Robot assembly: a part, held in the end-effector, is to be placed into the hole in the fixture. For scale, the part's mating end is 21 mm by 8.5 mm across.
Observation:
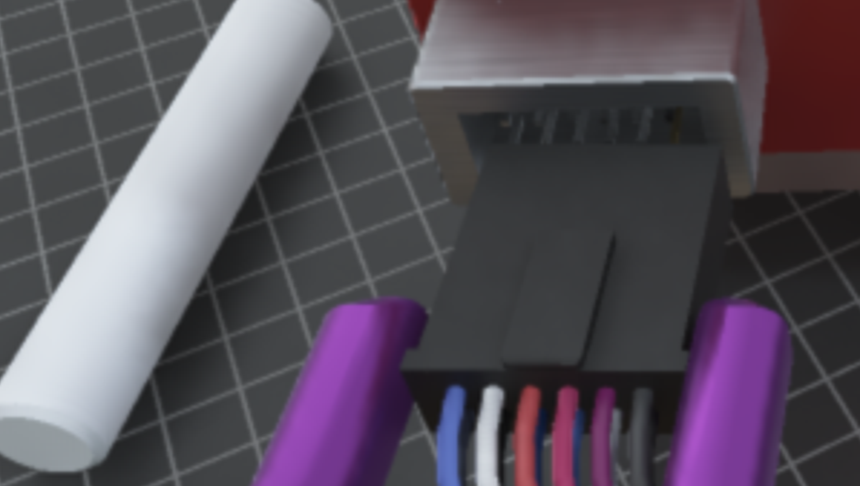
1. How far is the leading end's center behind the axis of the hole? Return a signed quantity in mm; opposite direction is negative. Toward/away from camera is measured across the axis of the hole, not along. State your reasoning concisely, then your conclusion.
Leading end at (614, 173), hole at (588, 144)
Gap along the axis ≈ 2.0 mm
Pushed straight in, it lands at (617, 158)
Its miss has a component of 8.3 px away from the viewer
Scale that way ≈ 7.23 px/mm
Offset = 8.3 / 7.23 = 1.1 mm
=> 1.1
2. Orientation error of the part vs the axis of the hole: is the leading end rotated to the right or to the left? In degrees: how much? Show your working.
Leading end at (614, 173)
20 mm back along its center line: (568, 349)
If it were straight, that would be at (582, 349)
The difference has a component of 13.4 px to the left
At about 12.39 px/mm, that's 13.4 / 12.39 = 1.1 mm
Its rear end leans asin(1.1 / 20) = 3° that way, so its leading end points to the right
=> Right, 3 degrees
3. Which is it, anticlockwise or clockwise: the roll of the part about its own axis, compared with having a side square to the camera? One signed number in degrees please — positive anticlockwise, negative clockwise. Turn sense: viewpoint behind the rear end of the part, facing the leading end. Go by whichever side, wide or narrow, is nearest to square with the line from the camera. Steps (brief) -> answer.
Across its leading end, its midline runs from (501, 172) to (728, 174)
Square to the camera, that would run from (499, 146) to (726, 199)
So it's rolled about 19° anticlockwise
=> 19
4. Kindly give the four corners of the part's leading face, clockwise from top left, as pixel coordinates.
(490, 140), (722, 143), (733, 204), (511, 202)
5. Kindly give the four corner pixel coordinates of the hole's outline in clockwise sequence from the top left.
(457, 113), (699, 106), (712, 174), (480, 181)
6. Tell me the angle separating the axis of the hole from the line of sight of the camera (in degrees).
48 degrees
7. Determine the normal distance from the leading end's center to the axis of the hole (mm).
3.1 mm
